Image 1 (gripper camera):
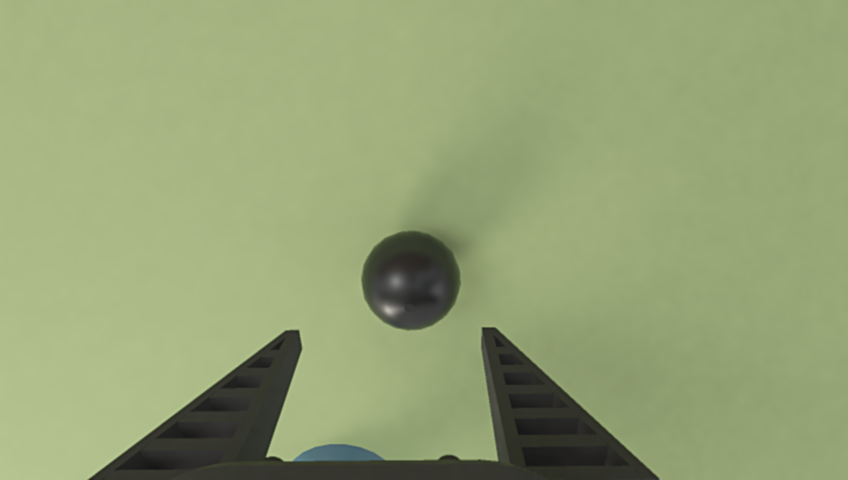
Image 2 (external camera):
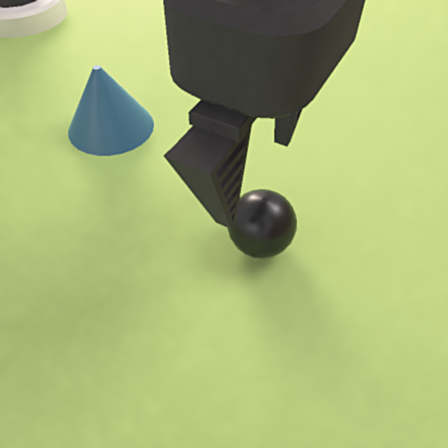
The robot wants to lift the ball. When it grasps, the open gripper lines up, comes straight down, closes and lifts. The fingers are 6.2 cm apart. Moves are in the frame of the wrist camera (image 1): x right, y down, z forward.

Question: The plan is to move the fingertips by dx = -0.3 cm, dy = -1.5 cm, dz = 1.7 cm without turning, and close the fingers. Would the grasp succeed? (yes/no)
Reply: yes

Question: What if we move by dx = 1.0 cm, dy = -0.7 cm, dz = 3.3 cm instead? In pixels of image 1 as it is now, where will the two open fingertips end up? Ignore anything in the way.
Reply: (345, 305) and (494, 303)

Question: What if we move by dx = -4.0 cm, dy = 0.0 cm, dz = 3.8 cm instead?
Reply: (232, 319) and (376, 317)

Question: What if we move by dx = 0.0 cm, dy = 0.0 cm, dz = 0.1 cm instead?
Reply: (302, 338) and (480, 336)

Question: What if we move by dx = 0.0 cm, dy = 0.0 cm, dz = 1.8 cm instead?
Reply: (314, 328) and (475, 326)

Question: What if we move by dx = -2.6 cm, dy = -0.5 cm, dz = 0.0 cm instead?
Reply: (224, 324) and (404, 321)

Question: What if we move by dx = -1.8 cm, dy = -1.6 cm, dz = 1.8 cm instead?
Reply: (266, 288) and (427, 285)

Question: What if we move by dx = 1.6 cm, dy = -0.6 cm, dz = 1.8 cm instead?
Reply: (356, 312) and (518, 310)
